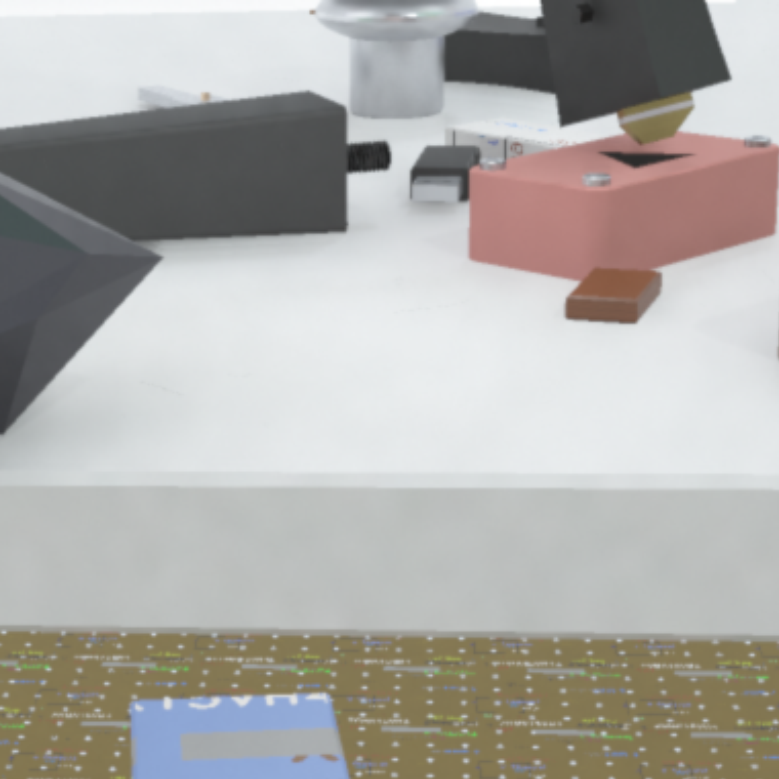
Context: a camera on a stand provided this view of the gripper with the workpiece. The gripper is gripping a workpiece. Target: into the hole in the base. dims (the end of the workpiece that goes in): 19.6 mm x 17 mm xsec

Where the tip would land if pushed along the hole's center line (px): [651, 156]

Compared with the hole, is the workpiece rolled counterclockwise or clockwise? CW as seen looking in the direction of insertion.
Clockwise

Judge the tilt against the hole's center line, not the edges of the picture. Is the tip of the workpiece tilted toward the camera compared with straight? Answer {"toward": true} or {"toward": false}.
{"toward": true}

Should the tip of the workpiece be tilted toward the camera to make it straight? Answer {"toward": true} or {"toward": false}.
{"toward": false}
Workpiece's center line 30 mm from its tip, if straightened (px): [657, 13]
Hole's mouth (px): [642, 157]
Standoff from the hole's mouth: 3.3 mm

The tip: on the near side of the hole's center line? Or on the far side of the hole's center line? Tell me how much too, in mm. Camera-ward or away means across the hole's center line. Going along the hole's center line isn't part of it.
Can't tell exactly from this view: somewhere between 1.0 mm to the near side and 11.0 mm to the far side. A closer look or another angle would help.

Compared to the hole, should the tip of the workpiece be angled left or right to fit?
Left.

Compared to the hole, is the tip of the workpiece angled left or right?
Right.
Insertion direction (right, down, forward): [0.03, 0.94, 0.33]
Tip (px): [652, 142]
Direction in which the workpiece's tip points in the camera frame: [0.25, 0.96, 0.10]
